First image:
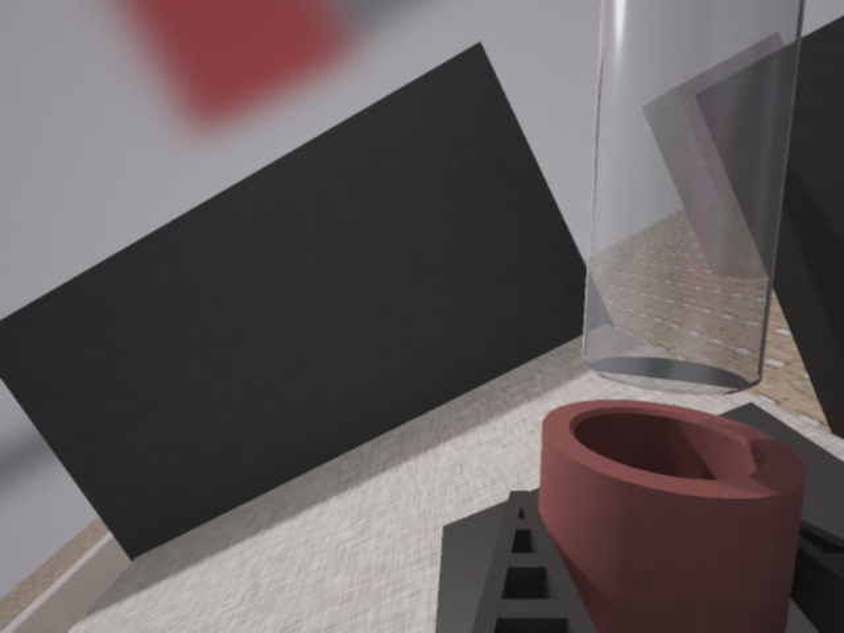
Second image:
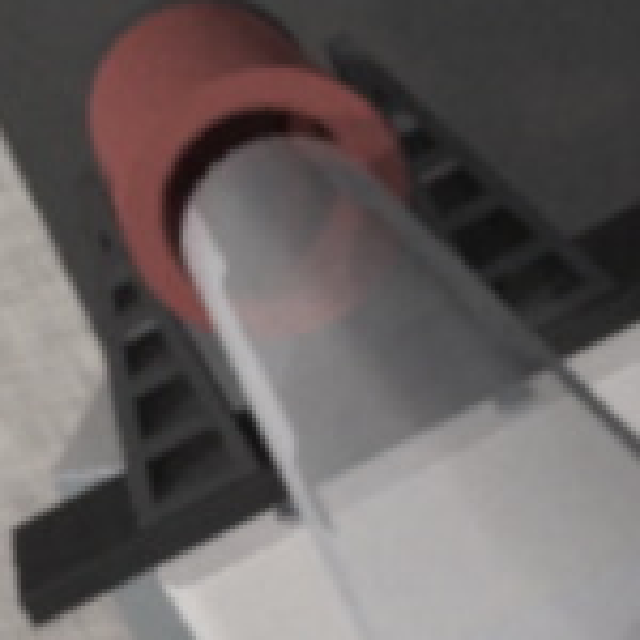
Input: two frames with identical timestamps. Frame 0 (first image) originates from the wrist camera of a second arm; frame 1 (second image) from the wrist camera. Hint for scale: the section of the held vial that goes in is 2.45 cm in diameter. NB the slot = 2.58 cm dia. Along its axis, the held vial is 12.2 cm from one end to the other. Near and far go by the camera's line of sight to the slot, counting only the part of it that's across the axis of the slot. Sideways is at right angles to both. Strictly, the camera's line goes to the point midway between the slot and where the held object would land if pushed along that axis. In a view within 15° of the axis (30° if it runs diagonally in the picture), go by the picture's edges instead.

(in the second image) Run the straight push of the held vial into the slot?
Yes. It's lined up and straight, so slide it straight in.
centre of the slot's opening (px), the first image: [658, 436]
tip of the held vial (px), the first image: [664, 372]
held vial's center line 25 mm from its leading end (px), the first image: [677, 210]
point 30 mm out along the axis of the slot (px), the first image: [674, 248]
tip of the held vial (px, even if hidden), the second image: [283, 231]
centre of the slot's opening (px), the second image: [266, 206]
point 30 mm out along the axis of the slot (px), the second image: [321, 285]
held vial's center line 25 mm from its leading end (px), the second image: [333, 303]
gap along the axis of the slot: 10.6 mm
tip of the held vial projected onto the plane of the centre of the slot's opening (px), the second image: [266, 206]
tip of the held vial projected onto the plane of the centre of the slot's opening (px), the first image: [658, 436]
